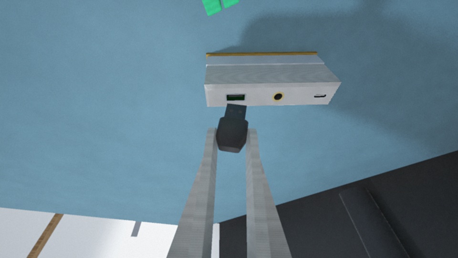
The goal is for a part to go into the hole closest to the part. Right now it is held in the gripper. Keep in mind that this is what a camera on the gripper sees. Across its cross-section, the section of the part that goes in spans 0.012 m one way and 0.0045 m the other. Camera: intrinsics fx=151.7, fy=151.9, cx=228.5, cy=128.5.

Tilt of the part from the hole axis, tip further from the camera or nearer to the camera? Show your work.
If it were straight, the part would be seen about 40° from end-on
It's seen about 48° from end-on
Its back end leans 48 - 40 = 8° further from the camera, so its tip points nearer to the camera
So: Nearer
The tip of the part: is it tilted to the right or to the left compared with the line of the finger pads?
Right
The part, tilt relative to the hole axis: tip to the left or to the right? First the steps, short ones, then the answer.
Tip at (236, 106)
20 mm back along its center line: (231, 133)
If it were straight, that would be at (239, 131)
The difference has a component of 8.0 px to the left
At about 1.88 px/mm, that's 8.0 / 1.88 = 4.3 mm
Its back end leans asin(4.3 / 20) = 12° that way, so its tip points to the right
So: Right
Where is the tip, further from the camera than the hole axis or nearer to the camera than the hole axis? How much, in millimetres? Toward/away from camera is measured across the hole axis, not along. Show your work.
Tip at (236, 106), hole at (235, 97)
Gap along the axis ≈ 12.9 mm
Pushed straight in, it lands at (235, 94)
Its miss has a component of 3.5 px nearer to the camera
Scale that way ≈ 1.22 px/mm
Offset = 3.5 / 1.22 = 2.9 mm
So: 2.9 mm nearer
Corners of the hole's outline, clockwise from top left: (226, 94), (245, 94), (244, 100), (226, 100)
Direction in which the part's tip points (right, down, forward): [0.17, -0.82, 0.55]
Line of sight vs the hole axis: 37 degrees
